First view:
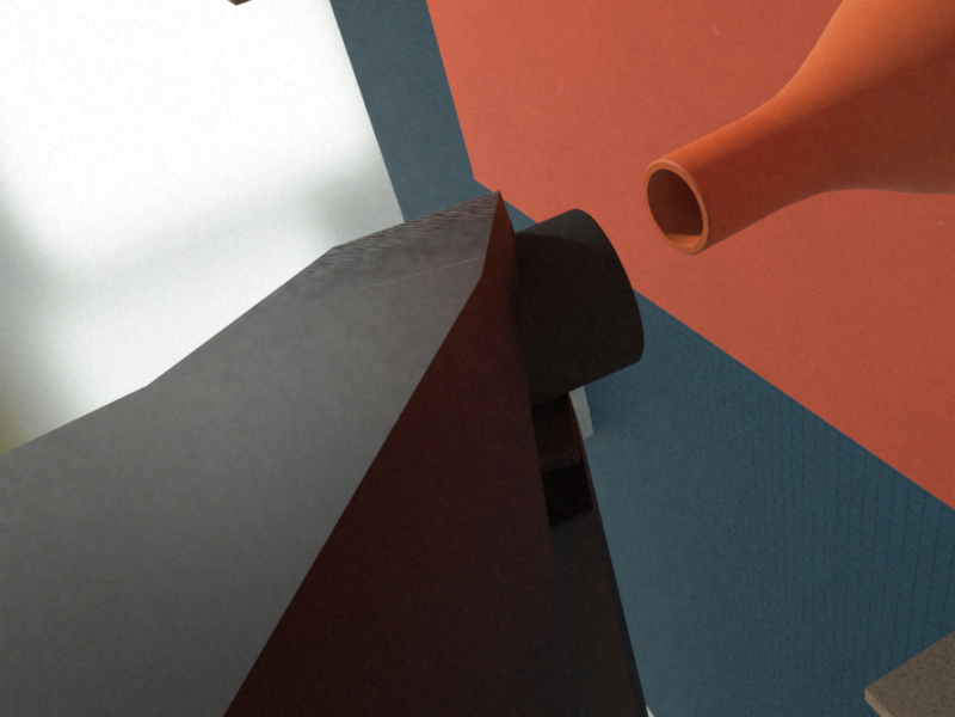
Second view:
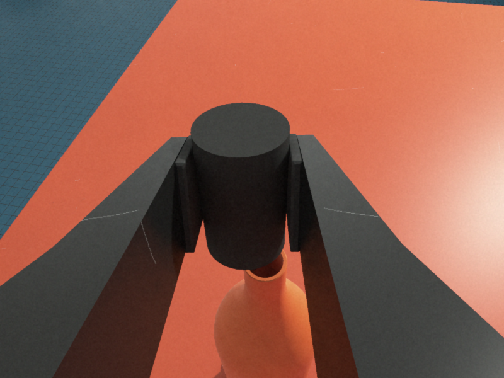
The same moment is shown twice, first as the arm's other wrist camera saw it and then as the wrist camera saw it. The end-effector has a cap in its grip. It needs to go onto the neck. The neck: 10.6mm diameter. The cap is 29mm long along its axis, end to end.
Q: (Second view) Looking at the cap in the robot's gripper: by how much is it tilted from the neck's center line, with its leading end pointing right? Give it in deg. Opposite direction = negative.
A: -1
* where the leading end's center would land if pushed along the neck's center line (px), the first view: (682, 244)
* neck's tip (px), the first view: (674, 208)
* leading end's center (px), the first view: (605, 285)
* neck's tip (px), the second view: (265, 260)
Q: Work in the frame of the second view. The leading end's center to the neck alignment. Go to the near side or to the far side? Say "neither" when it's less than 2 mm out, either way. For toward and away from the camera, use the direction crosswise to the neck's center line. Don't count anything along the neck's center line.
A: neither
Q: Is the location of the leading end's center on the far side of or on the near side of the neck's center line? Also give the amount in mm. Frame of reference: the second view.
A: far side, 0.3 mm
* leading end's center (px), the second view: (245, 239)
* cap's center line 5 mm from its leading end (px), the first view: (561, 304)
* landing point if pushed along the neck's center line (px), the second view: (247, 260)
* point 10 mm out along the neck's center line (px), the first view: (595, 249)
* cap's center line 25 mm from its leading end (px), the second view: (241, 144)
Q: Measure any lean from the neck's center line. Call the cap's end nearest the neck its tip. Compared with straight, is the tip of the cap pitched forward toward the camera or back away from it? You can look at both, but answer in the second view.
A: The tip is pitched forward toward the camera.
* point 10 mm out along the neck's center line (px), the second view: (264, 239)
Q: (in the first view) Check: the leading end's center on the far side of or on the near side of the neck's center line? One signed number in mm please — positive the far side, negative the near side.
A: 1.6
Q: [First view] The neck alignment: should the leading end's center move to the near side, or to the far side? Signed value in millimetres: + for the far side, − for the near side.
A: -1.6
